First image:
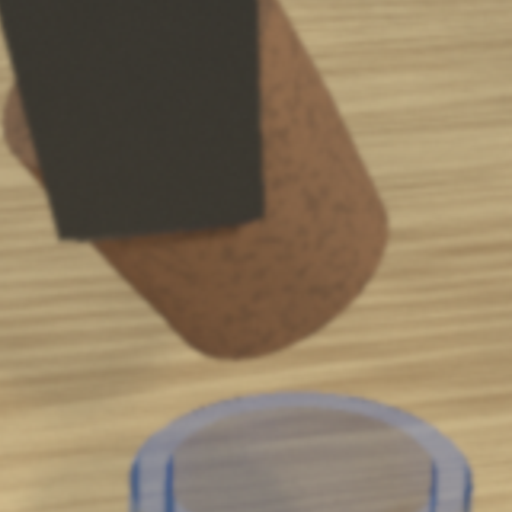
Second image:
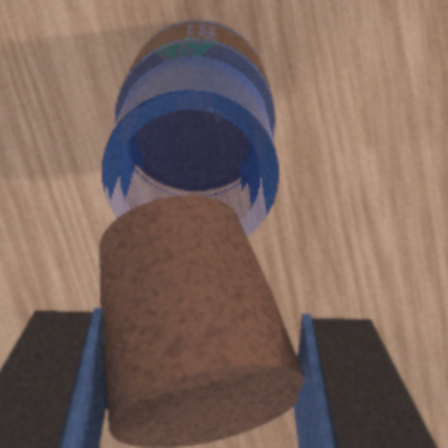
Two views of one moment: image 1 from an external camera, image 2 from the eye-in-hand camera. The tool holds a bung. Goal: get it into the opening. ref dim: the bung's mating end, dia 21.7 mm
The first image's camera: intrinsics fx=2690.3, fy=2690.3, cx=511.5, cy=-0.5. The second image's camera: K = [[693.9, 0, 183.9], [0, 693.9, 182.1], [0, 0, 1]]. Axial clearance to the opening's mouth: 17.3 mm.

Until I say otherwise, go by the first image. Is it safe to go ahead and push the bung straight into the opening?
No. Tilt the bung's rear end 29 degrees right and 17 degrees away from the camera, pivoting on its leading end. Move the bung 0.22 cm right and 0.20 cm towards the camera. Then slide it straight in.
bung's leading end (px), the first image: [281, 267]
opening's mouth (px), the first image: [302, 472]
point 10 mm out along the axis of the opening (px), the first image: [305, 362]
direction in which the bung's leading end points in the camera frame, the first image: [0.41, 0.72, 0.56]
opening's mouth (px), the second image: [189, 177]
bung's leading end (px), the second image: [170, 239]
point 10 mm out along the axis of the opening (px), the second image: [187, 203]
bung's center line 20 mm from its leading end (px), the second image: [202, 380]
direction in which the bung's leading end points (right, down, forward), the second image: [-0.20, -0.77, 0.61]
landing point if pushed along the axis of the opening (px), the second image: [176, 190]
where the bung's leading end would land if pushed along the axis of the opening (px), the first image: [275, 459]
